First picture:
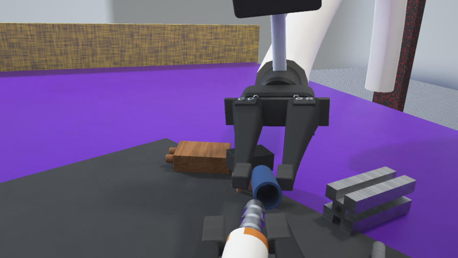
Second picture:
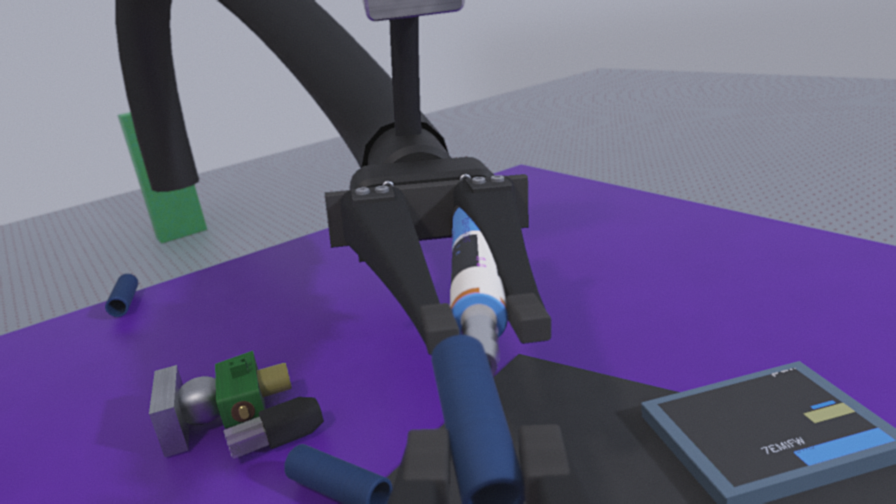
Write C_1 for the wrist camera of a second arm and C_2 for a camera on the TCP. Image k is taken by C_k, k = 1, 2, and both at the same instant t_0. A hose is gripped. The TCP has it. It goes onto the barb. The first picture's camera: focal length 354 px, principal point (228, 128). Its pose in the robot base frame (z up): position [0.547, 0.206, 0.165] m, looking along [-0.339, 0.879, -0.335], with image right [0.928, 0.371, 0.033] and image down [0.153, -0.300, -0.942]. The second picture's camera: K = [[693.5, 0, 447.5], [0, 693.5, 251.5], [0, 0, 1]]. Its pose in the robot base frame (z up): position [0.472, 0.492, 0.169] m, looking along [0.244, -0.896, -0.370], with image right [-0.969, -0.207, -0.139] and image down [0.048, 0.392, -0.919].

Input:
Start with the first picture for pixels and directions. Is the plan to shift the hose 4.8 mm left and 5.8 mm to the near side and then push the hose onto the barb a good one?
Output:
Not yet. That move goes the wrong way. Swing the hose's rear end 7° right and 18° to the near side, pivoting on its leading end. Move the hose 4.8 mm left and 5.8 mm to the far side. Then push it straight on.
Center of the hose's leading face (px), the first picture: (268, 195)
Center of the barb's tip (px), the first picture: (255, 206)
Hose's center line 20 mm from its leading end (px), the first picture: (264, 185)
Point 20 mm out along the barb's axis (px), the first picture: (259, 185)
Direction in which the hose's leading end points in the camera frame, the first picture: [-0.02, 0.08, -1.00]
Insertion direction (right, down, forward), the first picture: [-0.18, 0.36, -0.92]
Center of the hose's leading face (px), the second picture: (457, 354)
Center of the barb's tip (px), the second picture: (481, 366)
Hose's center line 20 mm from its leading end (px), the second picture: (473, 416)
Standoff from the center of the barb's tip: 2.2 mm
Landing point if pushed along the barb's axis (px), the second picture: (457, 350)
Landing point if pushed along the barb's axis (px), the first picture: (267, 198)
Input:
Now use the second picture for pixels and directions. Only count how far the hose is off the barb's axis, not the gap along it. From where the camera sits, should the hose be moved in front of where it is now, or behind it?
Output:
behind
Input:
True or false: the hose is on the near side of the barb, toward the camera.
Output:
True
